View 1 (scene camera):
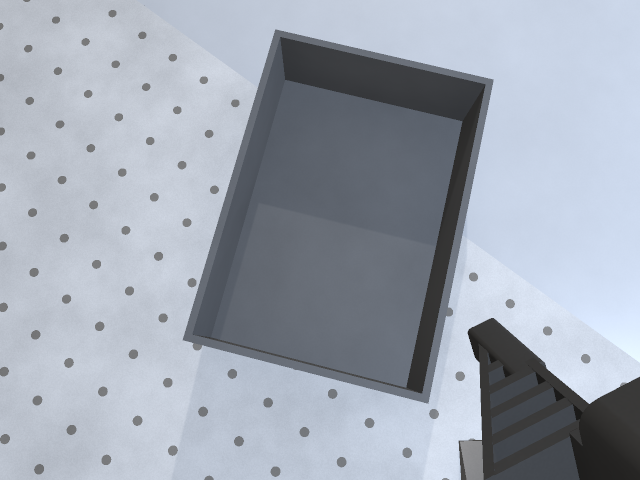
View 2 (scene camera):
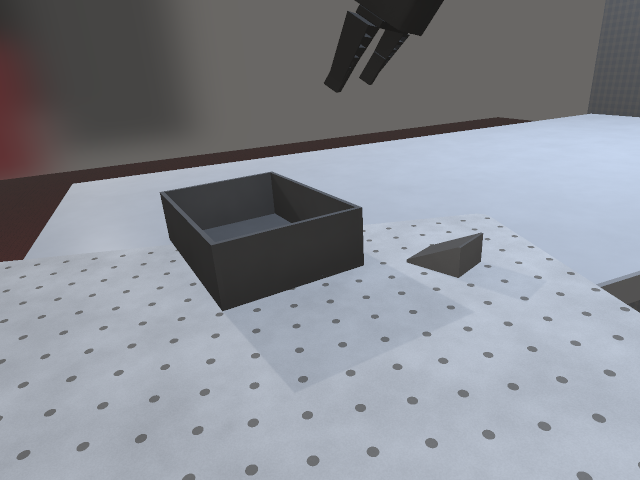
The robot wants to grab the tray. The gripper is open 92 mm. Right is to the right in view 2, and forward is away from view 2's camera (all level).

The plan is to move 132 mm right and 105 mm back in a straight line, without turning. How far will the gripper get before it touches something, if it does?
All the way
